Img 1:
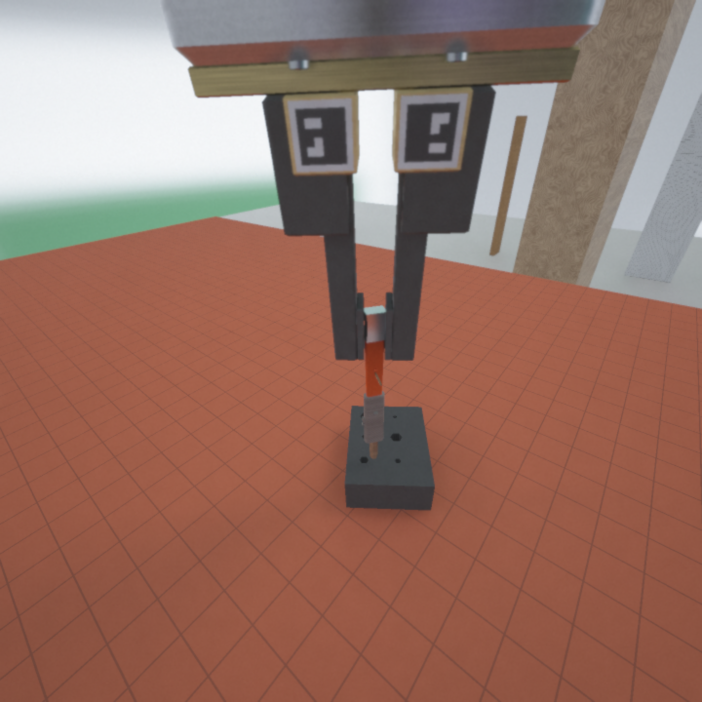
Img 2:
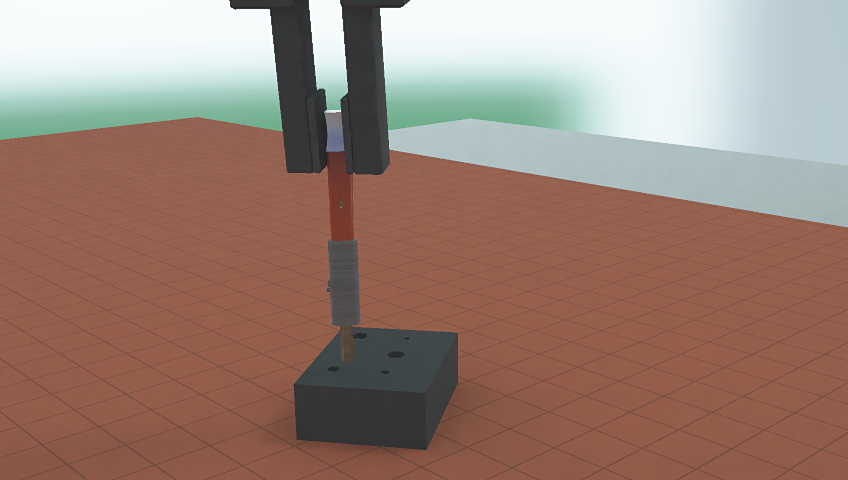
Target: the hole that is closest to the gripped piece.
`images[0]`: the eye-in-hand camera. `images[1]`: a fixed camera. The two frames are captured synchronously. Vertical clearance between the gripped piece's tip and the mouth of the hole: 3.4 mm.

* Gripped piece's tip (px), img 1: (373, 457)
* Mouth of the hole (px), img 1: (364, 460)
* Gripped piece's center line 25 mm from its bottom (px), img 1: (373, 422)
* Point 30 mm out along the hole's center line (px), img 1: (363, 419)
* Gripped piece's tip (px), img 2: (347, 361)
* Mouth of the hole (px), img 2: (333, 368)
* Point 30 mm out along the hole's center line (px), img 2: (330, 285)
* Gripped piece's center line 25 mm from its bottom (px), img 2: (344, 291)
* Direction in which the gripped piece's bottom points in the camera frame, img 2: [0.02, 0.97, 0.25]
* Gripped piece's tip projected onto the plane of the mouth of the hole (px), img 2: (347, 370)
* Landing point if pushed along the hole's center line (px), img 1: (373, 461)
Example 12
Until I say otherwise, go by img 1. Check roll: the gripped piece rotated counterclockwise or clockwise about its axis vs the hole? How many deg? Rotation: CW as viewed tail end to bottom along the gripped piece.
Hard to tell from this view: somewhere between 0.0 deg and 37.0 deg counterclockwise. A closer look or another angle would help.
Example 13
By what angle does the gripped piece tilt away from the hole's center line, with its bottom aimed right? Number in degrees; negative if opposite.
0.0
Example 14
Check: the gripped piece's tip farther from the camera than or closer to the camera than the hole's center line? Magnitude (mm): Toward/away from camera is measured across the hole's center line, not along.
1 mm closer
